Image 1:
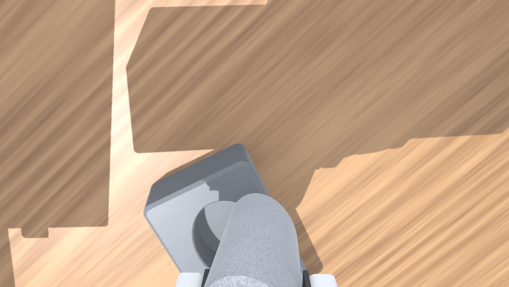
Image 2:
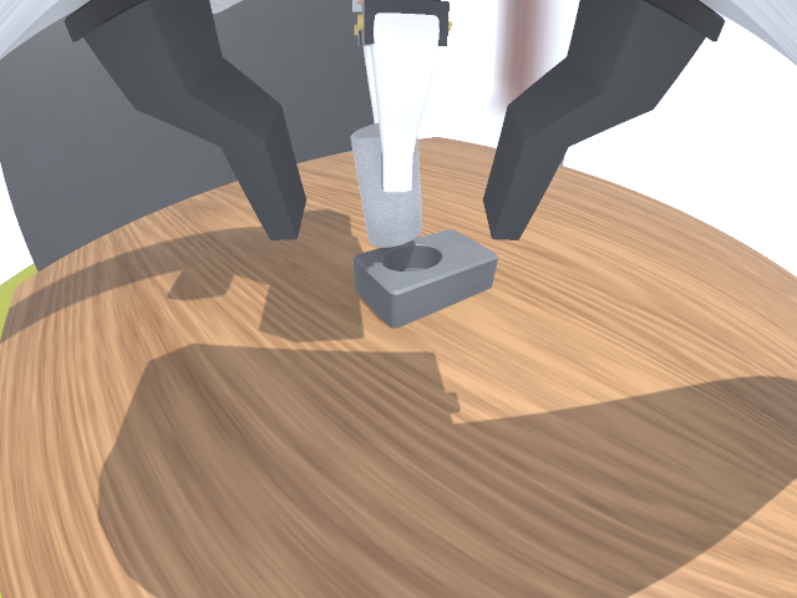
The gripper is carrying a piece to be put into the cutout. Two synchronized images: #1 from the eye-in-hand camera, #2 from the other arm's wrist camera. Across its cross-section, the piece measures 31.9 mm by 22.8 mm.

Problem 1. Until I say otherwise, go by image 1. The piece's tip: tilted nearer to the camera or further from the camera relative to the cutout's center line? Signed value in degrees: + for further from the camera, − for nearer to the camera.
9

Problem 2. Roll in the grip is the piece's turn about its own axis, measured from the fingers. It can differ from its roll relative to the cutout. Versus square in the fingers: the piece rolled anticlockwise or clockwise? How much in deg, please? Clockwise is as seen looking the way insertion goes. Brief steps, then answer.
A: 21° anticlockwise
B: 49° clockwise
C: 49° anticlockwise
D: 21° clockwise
Across its tip, its midline runs from (236, 243) to (290, 225)
Square in the fingers, that would run from (235, 233) to (292, 235)
So it's rolled about 21° anticlockwise
So: A

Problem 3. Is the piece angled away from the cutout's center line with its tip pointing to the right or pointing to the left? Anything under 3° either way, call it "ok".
right

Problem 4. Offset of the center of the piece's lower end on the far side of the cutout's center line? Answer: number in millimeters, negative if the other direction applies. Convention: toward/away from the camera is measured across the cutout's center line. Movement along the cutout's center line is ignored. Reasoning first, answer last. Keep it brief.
Image 1: tip at (263, 234), cutout at (232, 242)
Image 2: tip at (395, 234), cutout at (412, 256)
Let g be the gap along the axis, d the offset away from image 1's camera, and s the offset to the right in image 1
s ≈ 11.7 mm
In image 1 it looks -1.3 mm out along the axis: 0.52 g + 0.85 d - 0.06 s = -1.3
In image 2 it looks 12.1 mm out along the axis: 0.87 g + 0.18 d + 0.45 s = 12.1
Solving: g = 9.2 mm, d = -6.3 mm
So: -6.3

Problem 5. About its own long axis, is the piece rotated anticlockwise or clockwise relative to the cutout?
clockwise

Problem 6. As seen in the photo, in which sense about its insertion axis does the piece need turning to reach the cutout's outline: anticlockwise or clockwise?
anticlockwise

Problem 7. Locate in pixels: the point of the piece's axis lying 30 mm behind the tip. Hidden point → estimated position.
(258, 275)

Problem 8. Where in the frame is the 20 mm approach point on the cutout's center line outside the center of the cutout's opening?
(235, 274)

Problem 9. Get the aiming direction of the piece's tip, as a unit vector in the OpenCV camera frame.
[0.07, -0.18, 0.98]

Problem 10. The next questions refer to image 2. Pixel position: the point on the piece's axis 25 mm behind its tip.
(391, 195)

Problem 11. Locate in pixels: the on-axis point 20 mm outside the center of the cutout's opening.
(414, 223)

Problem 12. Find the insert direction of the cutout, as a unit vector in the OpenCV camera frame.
[-0.02, 0.80, 0.60]

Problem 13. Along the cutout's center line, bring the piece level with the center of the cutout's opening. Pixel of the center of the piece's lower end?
(395, 248)

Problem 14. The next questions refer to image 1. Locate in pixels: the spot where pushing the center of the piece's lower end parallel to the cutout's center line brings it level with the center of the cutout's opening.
(260, 222)

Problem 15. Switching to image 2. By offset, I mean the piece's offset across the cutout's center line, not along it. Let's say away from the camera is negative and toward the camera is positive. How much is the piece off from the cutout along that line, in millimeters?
-9.1 mm

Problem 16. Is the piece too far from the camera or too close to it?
Too far from the camera, by 9.1 mm.
